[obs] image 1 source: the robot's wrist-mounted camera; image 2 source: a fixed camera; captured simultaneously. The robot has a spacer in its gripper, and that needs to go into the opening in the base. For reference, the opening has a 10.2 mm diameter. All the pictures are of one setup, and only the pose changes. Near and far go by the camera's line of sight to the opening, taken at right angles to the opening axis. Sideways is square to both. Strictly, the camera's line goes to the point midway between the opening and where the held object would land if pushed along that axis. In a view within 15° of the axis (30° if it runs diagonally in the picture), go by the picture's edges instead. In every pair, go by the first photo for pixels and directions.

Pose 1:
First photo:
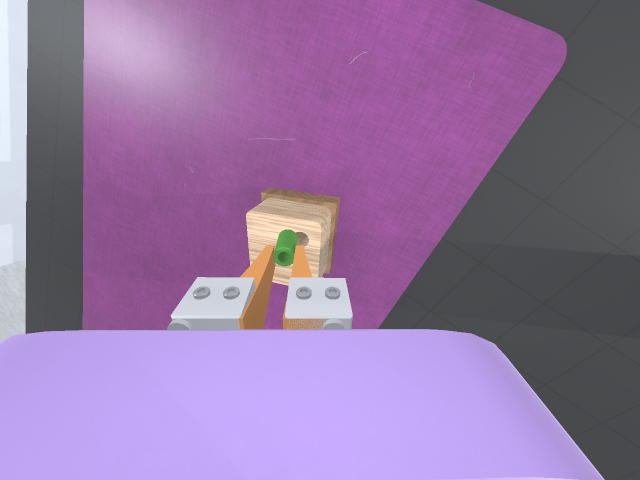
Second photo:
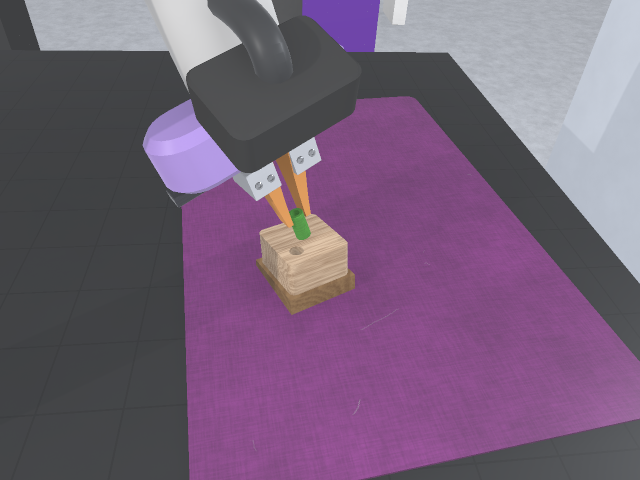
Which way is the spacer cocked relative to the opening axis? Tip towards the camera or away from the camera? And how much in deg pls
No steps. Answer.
away, 10 deg
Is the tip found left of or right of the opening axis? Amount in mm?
left, 6.0 mm
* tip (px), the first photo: (288, 238)
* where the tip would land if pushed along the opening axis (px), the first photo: (299, 224)
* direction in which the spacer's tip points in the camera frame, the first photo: [-0.03, -0.45, 0.89]

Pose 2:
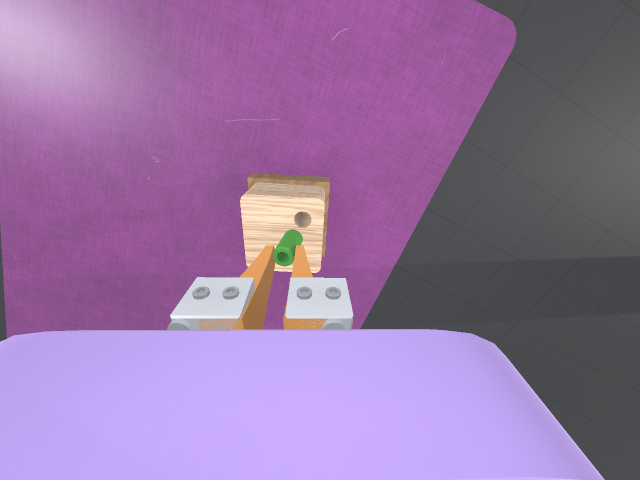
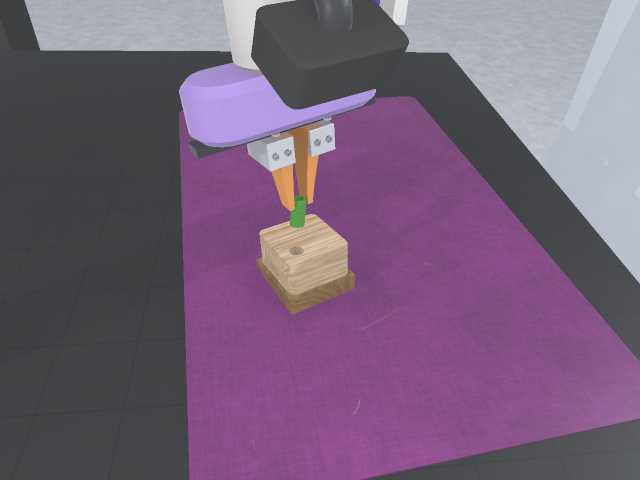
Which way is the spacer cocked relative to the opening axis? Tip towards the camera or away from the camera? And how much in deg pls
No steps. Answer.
towards, 2 deg
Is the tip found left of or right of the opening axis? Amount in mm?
left, 2.5 mm
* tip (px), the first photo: (293, 238)
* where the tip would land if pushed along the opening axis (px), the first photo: (297, 223)
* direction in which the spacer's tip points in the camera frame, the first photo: [0.15, -0.45, 0.88]

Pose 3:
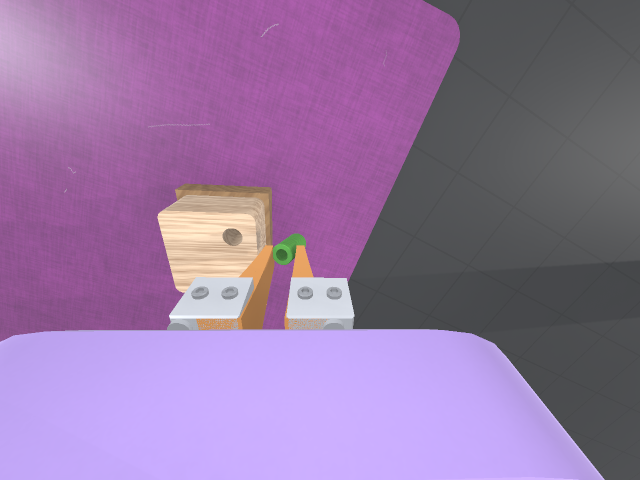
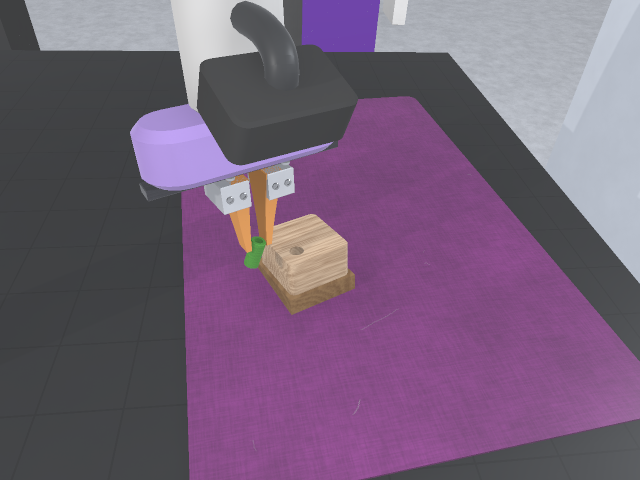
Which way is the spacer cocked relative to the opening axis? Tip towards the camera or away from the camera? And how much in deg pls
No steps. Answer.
away, 2 deg
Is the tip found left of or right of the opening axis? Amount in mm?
right, 31.5 mm
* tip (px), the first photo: (297, 242)
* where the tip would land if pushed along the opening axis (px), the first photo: (297, 240)
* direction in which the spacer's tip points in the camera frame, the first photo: [0.27, -0.28, 0.92]

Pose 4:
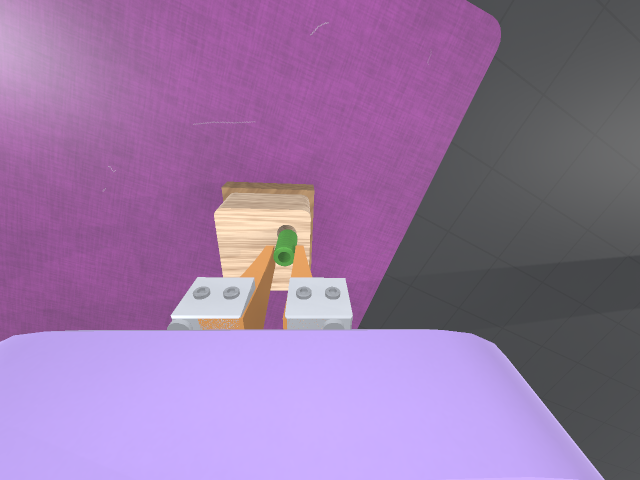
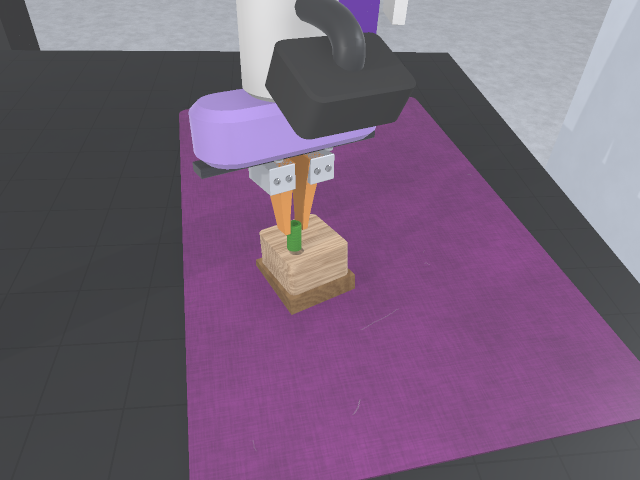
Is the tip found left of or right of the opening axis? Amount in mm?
right, 0.9 mm
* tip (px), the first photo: (288, 238)
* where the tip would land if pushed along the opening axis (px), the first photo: (288, 236)
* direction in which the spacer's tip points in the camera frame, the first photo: [-0.03, -0.45, 0.89]

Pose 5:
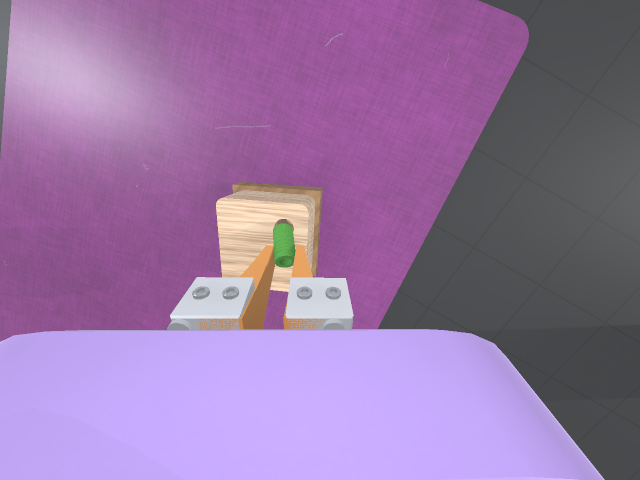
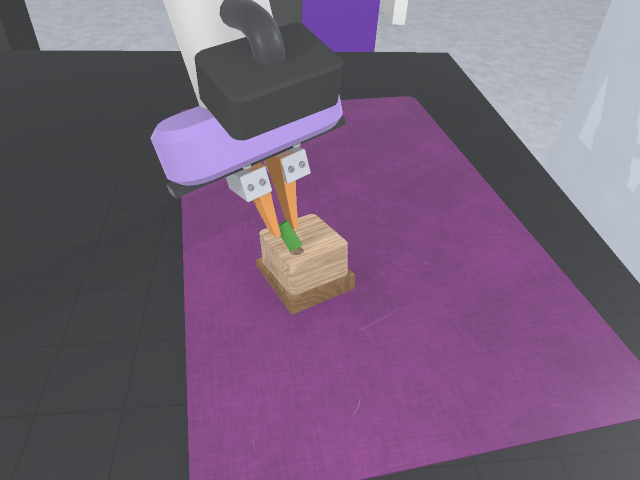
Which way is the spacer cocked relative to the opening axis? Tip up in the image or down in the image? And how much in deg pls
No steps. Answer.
up, 30 deg
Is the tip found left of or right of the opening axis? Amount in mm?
right, 0.1 mm
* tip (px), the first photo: (282, 230)
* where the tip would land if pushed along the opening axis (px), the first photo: (284, 228)
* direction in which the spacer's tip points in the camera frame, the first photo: [-0.16, -0.76, 0.63]
